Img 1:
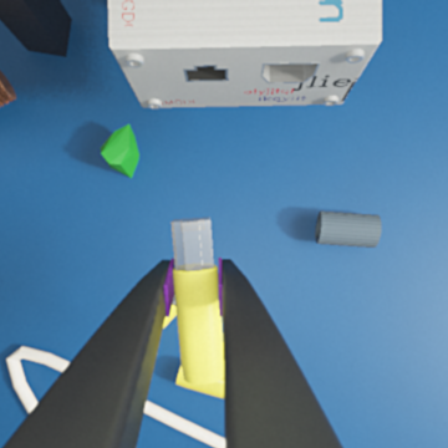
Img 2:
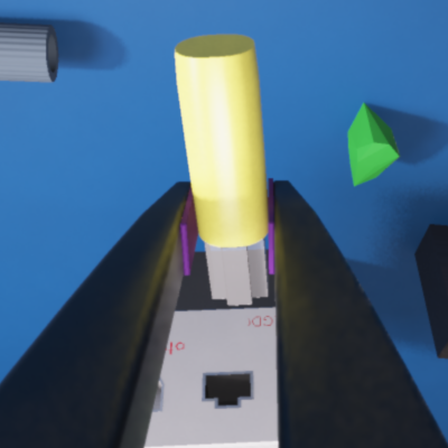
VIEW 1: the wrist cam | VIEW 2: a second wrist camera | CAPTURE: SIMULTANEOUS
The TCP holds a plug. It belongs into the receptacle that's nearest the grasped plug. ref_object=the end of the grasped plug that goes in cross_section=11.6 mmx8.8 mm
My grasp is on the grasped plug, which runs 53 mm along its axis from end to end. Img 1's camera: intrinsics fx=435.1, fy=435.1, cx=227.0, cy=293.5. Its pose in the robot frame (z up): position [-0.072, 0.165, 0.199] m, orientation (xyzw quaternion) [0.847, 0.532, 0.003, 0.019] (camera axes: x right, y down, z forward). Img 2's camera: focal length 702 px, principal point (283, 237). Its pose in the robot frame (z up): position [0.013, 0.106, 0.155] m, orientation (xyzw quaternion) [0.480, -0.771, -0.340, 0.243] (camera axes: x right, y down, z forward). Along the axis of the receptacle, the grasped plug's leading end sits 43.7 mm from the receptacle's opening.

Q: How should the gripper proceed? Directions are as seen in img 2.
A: Tilt the plug's back end 15° nearer to the camera, pivoting on its tip. Shift the plug 5 mm to the left and 2 mm further from the camera. Then guide it straight in.
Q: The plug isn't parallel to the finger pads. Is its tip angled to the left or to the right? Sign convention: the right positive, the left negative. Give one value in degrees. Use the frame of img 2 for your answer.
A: 3
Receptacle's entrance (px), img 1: (206, 75)
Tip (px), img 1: (191, 219)
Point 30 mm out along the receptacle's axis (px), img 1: (207, 174)
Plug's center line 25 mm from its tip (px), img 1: (197, 297)
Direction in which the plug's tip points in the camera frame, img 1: [-0.05, -0.96, -0.29]
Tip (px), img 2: (240, 288)
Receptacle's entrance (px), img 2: (227, 386)
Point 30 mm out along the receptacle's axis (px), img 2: (220, 321)
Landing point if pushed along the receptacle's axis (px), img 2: (248, 389)
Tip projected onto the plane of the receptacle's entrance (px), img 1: (189, 73)
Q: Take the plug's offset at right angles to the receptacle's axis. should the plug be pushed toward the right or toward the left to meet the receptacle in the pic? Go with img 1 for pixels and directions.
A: toward the right
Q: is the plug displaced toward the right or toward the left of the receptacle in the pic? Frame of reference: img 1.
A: toward the left
